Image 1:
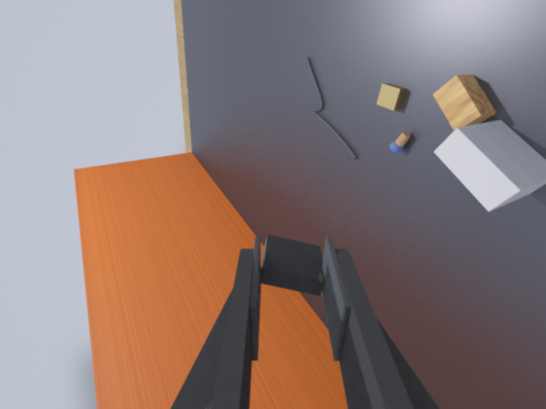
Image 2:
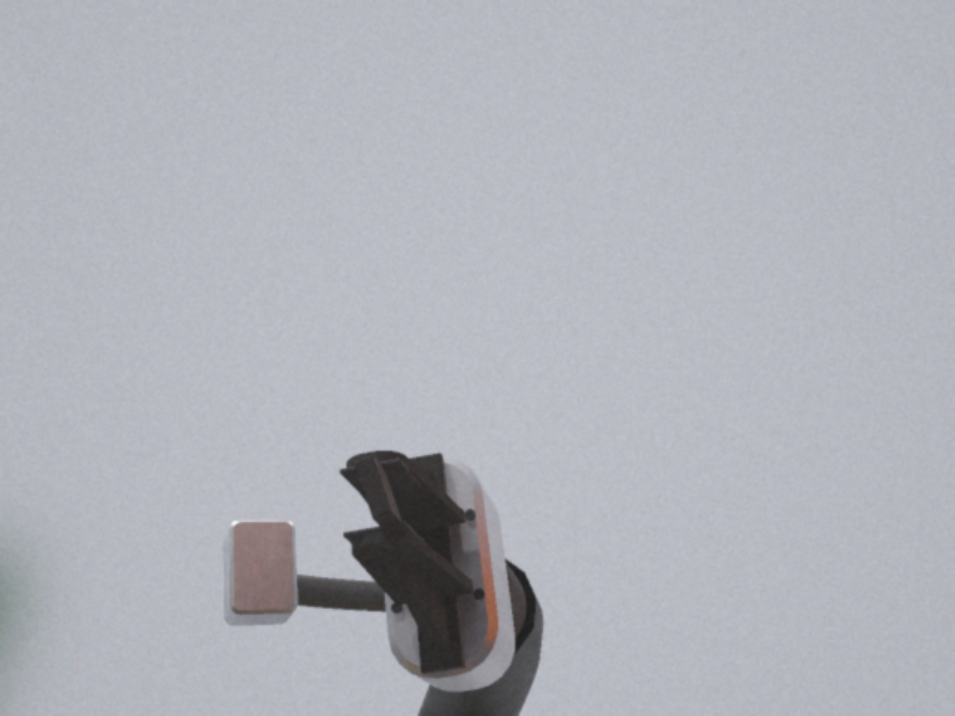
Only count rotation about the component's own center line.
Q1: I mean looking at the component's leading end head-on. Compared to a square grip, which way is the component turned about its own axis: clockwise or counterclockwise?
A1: counterclockwise
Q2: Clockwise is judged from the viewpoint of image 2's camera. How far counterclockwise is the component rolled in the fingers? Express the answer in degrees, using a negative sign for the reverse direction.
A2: +12.9
